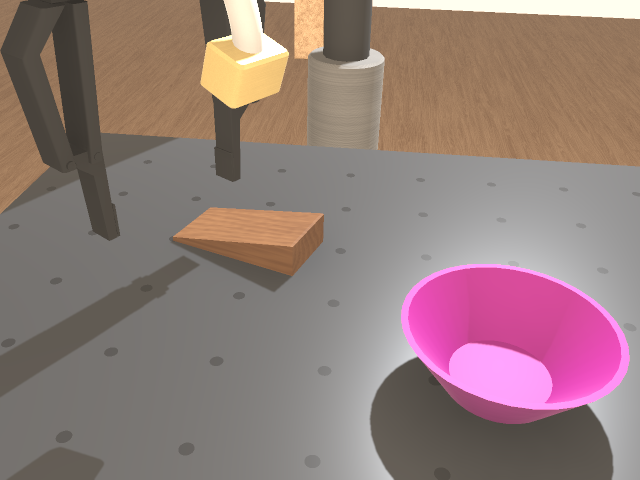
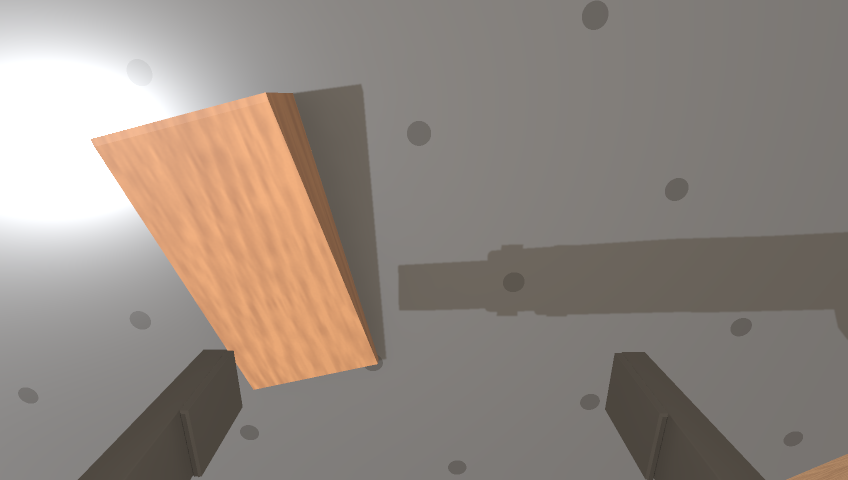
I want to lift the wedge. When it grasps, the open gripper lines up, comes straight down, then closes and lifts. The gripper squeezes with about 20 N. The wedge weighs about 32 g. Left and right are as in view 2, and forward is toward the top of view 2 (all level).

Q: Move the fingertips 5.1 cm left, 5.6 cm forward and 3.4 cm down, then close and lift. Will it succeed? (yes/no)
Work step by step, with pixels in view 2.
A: Open fingertips: (69, 121) and (392, 123)
Their height above the table: 1.2 cm
Way in: clear.
The fingers overlap it by 1.0 cm from their tips.
Width at the pads: 4.6 cm
Once gripped, the pads press on it about 5° from head-on.
Weight: about 32 g
Center of mass: (250, 229), 3.1 cm horizontally from the middle of where it's gripped
The pads can hold that.
Answer: yes

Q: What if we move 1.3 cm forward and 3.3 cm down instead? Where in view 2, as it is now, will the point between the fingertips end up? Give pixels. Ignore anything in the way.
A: (424, 271)

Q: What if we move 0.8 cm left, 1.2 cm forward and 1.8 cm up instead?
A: (380, 388)

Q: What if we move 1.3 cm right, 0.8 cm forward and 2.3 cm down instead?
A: (472, 304)

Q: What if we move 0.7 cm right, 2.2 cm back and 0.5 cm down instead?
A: (451, 439)

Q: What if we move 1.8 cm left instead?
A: (347, 379)

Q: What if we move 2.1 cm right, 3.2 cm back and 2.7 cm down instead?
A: (489, 412)
